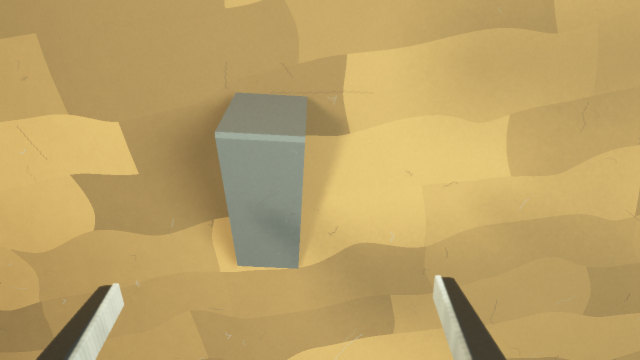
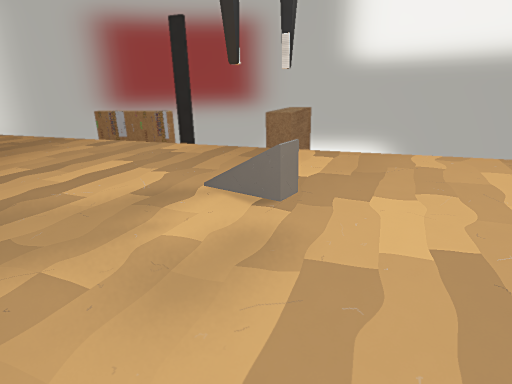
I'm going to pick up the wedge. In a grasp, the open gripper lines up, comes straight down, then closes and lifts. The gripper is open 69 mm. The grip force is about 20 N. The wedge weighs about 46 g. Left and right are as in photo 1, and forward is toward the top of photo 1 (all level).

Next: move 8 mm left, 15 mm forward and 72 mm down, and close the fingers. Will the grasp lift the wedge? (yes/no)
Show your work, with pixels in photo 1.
Open fingertips: (167, 121) and (369, 116)
Their height above the table: 24 mm
Way in: clear.
The fingers overlap it by 19 mm from their tips.
Width at the pads: 27 mm
Once gripped, the pads press on it head-on.
Weight: about 46 g
Center of mass: (267, 176), 27 mm horizontally from the middle of where it's gripped
The pads can hold that.
Answer: yes
